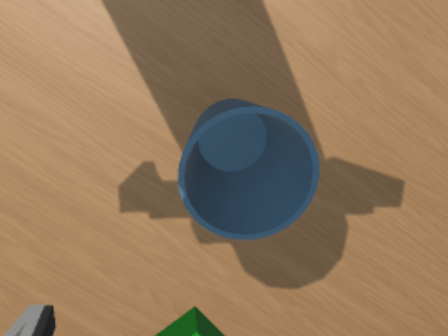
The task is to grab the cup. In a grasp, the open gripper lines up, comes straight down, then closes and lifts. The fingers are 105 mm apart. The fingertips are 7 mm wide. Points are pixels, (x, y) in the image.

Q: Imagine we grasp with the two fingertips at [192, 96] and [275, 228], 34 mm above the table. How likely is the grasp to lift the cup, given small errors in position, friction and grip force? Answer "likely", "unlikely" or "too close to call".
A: likely
